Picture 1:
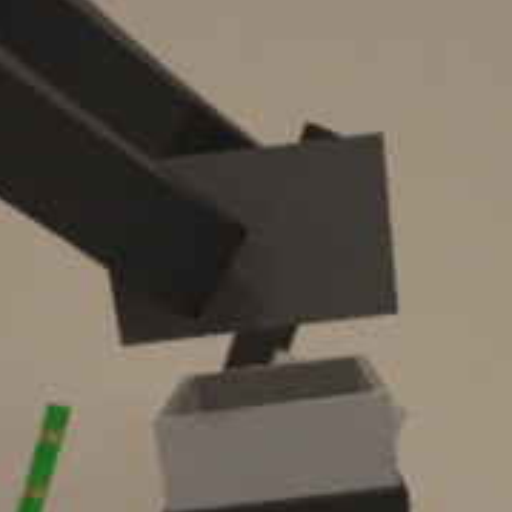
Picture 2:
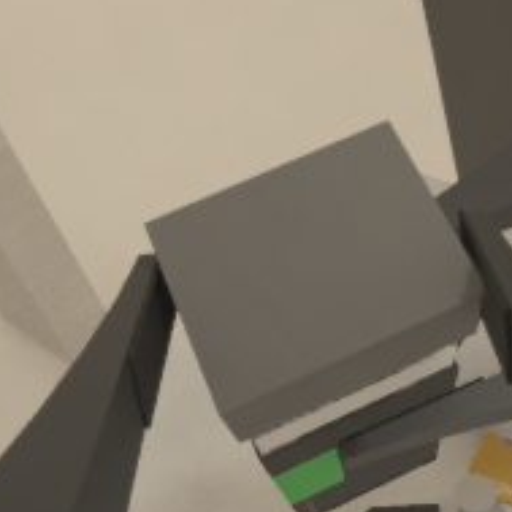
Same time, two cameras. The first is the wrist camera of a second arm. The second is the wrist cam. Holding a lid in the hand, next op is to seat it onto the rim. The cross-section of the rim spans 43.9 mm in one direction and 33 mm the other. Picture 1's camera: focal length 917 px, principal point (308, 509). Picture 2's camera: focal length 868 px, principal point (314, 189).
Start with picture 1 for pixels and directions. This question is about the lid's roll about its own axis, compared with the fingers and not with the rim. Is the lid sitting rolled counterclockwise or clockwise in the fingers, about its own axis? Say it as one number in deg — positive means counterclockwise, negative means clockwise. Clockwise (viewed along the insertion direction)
18
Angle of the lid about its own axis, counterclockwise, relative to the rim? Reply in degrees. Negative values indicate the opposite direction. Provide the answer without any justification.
0
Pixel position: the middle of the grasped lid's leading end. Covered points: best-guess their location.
(263, 314)
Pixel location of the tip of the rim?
(273, 383)
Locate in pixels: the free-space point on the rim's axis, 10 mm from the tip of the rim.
(265, 320)
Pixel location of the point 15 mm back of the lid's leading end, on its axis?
(250, 215)
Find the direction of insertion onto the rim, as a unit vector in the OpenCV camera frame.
[0.12, 0.95, 0.29]
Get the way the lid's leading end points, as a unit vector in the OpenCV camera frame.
[0.12, 0.95, 0.29]
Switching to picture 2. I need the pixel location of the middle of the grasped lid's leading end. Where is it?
(319, 301)
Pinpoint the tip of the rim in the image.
(322, 319)
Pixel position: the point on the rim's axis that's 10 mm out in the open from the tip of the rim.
(318, 302)
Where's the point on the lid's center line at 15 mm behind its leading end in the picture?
(313, 272)
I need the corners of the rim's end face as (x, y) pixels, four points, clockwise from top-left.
(194, 294), (383, 211), (456, 345), (253, 440)
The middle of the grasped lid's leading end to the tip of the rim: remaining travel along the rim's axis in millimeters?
10.8 mm
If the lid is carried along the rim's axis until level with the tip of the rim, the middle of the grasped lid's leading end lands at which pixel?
(322, 320)
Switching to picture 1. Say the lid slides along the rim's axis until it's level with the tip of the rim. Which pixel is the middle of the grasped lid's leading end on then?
(272, 383)
